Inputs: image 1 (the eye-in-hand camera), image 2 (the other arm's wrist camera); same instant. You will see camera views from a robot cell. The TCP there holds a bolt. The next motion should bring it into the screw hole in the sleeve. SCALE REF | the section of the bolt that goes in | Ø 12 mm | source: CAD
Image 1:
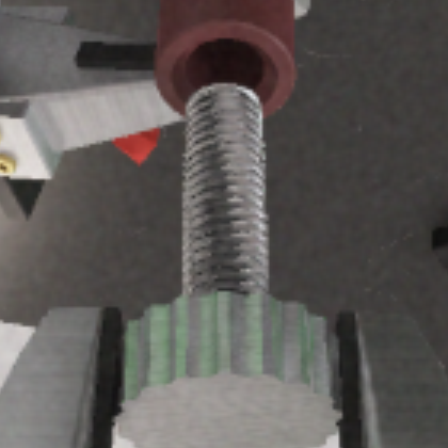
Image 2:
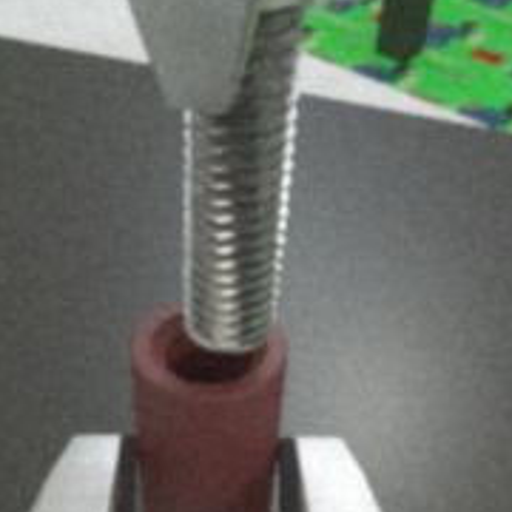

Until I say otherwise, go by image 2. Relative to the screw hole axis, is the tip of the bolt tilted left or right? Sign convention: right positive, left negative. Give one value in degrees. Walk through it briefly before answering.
Tip at (228, 326)
30 mm back along its center line: (241, 92)
If it were straight, that would be at (236, 96)
The difference has a component of 5.5 px right
At about 9.56 px/mm, that's 5.5 / 9.56 = 0.6 mm
Its rear end leans asin(0.6 / 30) = 1° that way, so its tip points left
Answer: -1
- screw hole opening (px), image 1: (224, 79)
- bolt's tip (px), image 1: (223, 108)
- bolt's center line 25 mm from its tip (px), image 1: (225, 242)
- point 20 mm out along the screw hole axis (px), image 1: (221, 181)
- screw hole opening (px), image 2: (208, 344)
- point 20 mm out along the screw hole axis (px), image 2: (209, 210)
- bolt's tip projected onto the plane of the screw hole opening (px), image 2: (228, 346)
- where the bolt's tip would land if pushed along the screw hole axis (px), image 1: (223, 92)
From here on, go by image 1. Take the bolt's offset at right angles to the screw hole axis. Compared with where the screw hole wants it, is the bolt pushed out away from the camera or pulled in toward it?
Pushed out
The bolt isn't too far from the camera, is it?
Yes, it is.
